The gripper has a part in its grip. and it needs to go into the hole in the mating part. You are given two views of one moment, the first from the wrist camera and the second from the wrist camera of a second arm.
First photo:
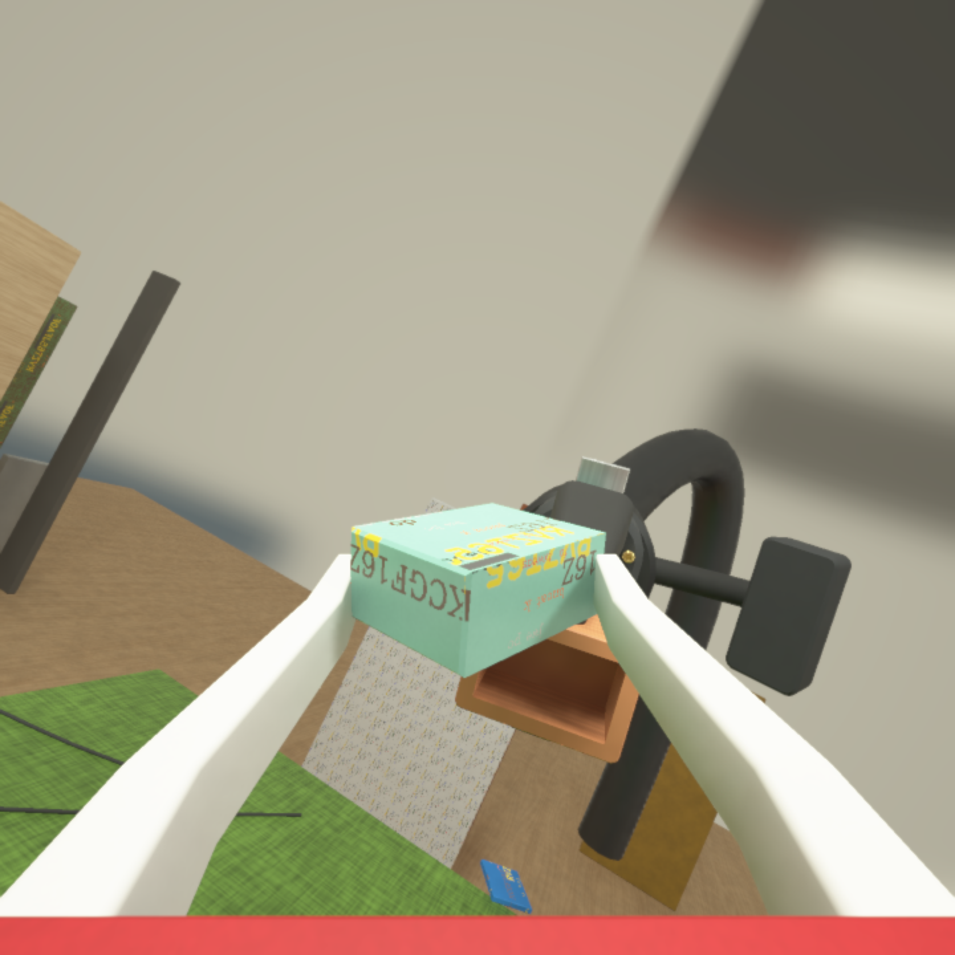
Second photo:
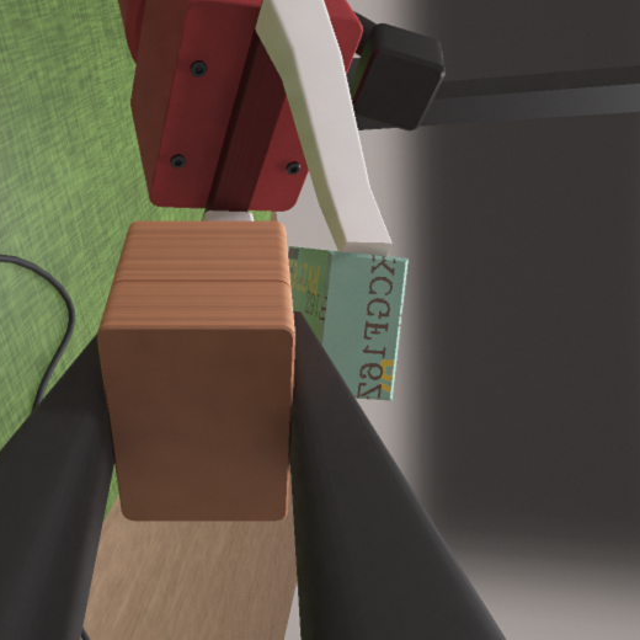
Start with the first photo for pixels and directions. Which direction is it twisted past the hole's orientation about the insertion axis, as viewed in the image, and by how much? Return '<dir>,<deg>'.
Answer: counterclockwise,8
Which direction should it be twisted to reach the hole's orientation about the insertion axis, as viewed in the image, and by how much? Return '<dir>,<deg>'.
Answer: clockwise,8
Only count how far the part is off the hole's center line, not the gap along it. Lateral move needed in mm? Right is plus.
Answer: 11.2 mm
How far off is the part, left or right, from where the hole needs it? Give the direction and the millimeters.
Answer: 11.2 mm left
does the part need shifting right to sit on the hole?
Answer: yes
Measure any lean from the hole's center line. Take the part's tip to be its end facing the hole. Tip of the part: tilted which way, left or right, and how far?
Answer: 27° to the right
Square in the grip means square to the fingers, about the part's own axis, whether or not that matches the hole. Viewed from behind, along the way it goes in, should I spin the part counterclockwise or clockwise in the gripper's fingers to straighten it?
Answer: counterclockwise
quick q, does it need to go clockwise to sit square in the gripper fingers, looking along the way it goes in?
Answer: no
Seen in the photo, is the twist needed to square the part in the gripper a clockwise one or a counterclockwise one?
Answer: It's a counterclockwise twist.
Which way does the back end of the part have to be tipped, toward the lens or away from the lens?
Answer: Toward the lens
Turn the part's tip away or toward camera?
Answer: away
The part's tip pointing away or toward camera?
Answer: toward
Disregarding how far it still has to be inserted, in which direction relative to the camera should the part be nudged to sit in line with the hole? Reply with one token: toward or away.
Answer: away
